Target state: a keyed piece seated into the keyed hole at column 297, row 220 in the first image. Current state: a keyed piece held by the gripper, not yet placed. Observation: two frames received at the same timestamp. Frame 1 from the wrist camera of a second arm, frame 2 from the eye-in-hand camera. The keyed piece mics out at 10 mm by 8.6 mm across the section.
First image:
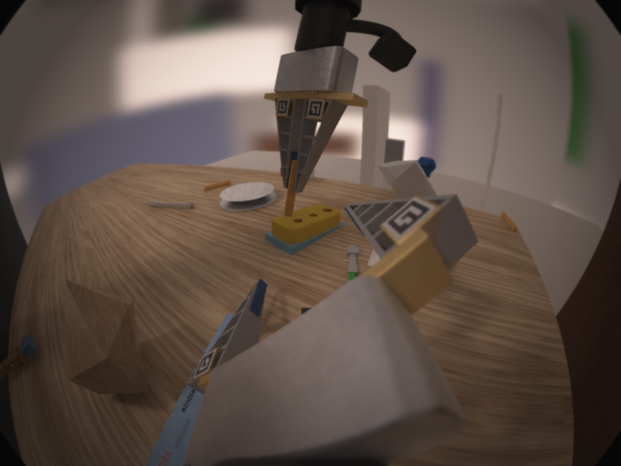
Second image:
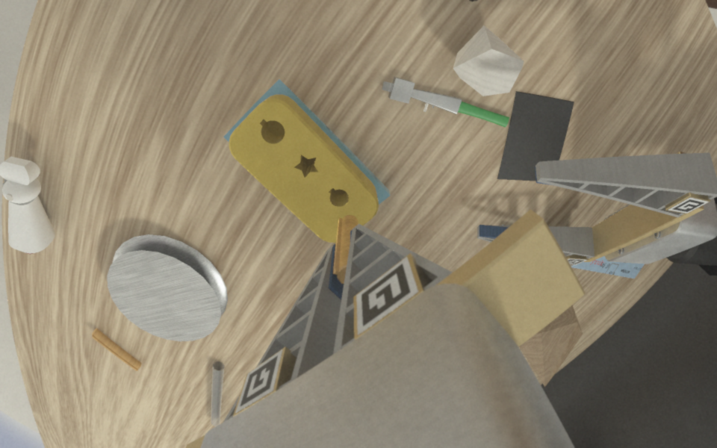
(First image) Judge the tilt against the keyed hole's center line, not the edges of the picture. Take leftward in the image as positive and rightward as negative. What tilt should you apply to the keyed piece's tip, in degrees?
-8°
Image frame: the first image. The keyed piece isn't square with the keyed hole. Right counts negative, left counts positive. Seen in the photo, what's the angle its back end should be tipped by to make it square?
8°
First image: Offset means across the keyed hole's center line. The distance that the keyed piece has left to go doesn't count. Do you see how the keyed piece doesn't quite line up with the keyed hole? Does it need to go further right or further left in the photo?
It needs to go further right.
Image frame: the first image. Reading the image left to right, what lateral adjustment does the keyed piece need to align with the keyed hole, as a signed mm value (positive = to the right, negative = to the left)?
+9.7 mm
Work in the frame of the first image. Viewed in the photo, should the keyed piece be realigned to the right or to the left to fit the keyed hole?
Right
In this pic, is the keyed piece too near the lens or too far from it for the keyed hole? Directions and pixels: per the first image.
Too near
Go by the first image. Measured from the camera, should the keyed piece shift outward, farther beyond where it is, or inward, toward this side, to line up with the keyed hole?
Outward
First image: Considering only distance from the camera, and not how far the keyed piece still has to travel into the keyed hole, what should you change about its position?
Move it farther from the camera
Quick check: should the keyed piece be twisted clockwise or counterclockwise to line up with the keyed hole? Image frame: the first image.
clockwise
